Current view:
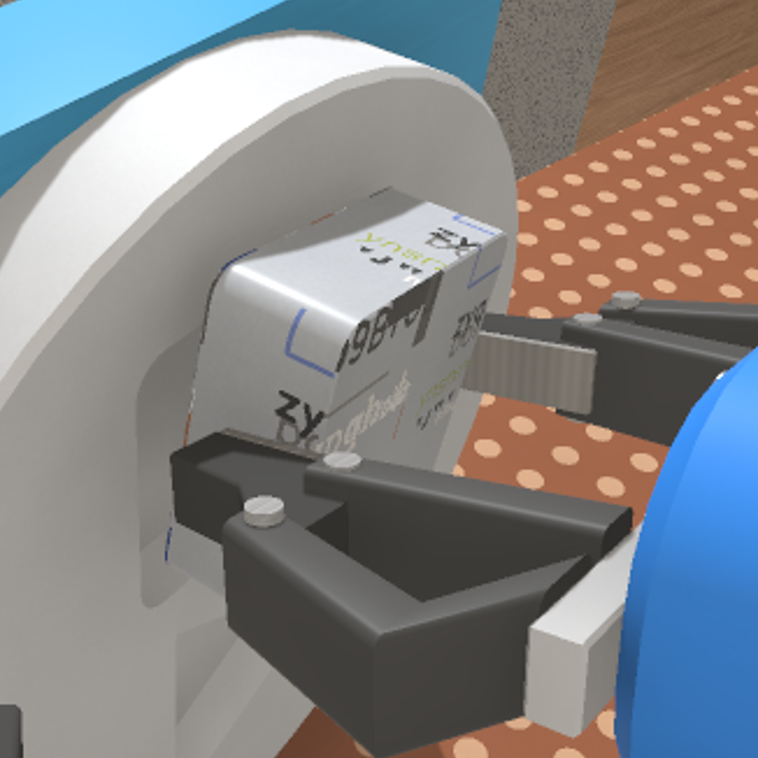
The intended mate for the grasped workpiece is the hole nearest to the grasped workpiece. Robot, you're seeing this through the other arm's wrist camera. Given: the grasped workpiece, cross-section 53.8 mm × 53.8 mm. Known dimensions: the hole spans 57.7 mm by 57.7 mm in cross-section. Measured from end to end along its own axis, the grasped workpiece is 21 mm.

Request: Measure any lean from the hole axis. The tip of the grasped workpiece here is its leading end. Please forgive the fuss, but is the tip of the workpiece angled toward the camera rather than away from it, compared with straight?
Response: Yes

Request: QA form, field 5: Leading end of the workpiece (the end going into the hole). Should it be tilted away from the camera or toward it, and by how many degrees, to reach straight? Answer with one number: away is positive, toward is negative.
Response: 3°

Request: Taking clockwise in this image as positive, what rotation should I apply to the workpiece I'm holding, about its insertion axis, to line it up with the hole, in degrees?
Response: -12°

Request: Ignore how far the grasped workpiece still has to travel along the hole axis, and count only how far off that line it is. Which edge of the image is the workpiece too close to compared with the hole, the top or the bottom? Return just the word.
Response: top

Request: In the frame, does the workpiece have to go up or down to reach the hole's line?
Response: It has to go down in the frame.

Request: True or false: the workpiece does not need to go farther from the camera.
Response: False

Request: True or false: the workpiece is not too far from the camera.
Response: True

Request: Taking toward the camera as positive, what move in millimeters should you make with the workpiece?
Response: -8.9 mm

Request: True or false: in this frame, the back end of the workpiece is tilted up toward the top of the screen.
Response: True
